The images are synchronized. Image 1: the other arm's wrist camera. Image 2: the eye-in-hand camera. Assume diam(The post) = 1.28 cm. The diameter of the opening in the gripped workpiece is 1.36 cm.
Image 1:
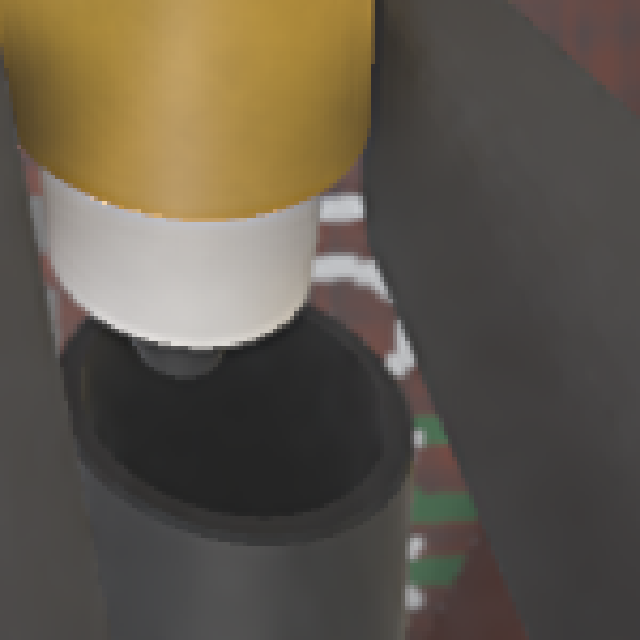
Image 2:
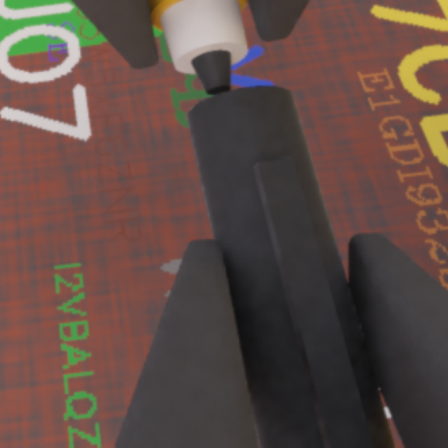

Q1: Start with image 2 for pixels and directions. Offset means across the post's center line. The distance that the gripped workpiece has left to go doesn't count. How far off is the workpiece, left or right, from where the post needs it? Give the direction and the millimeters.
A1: 2.3 mm right

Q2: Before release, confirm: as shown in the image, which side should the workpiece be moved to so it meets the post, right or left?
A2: Left
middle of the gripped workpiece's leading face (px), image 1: [230, 398]
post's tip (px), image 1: [178, 346]
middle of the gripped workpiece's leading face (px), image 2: [238, 105]
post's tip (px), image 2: [218, 90]
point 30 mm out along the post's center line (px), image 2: [269, 292]
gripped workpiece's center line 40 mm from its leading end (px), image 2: [312, 394]
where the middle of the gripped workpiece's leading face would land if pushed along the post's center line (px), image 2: [234, 87]
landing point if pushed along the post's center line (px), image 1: [231, 347]

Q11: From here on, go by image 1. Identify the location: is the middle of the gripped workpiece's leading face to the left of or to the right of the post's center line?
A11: right

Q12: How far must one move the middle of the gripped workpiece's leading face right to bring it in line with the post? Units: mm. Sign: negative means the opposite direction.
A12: -2.3
